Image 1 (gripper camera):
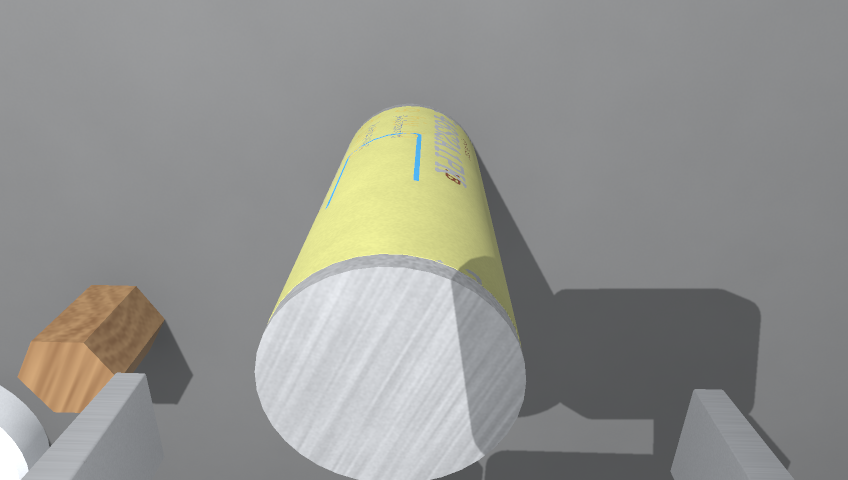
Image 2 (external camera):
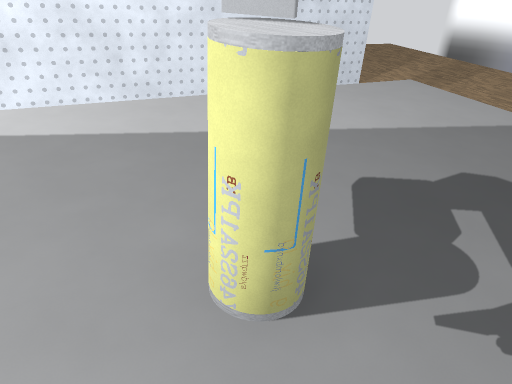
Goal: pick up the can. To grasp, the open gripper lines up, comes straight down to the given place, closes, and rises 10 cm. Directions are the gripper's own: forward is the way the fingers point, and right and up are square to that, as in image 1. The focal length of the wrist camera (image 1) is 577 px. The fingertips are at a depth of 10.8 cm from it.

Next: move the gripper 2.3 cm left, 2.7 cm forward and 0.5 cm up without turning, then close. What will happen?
It's held firmly, and lifts cleanly.

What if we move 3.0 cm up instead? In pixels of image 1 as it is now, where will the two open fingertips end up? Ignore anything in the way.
(123, 276) and (721, 292)

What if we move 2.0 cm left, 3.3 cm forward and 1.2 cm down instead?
(142, 357) and (539, 368)

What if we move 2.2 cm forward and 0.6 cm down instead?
(202, 368) and (637, 381)
